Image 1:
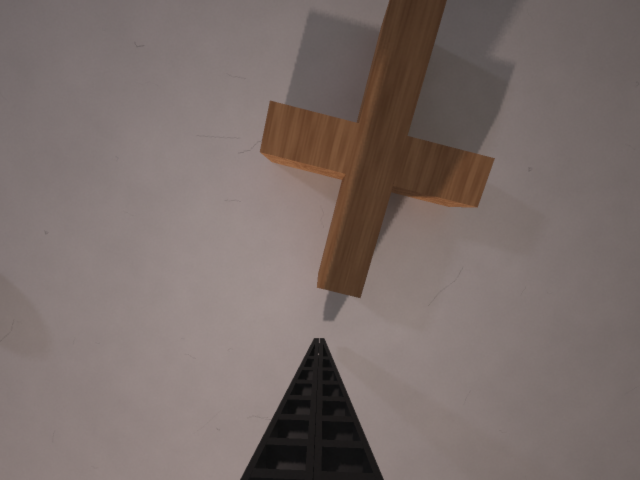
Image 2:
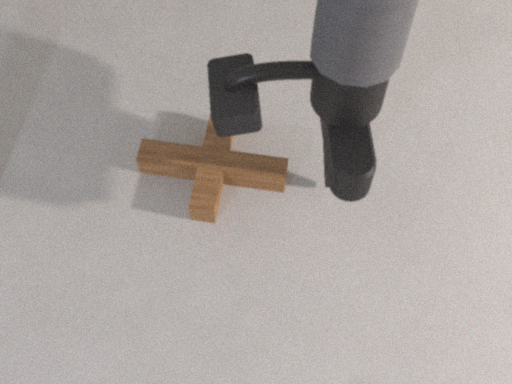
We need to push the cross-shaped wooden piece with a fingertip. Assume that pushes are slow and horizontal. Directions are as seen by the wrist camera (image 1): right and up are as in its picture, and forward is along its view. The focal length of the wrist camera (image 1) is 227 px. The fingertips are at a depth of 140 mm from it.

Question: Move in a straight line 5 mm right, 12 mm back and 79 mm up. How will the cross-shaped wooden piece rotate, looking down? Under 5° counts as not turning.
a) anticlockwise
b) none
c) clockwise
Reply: c

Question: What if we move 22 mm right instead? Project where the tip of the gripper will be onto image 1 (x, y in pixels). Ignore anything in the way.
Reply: (354, 344)
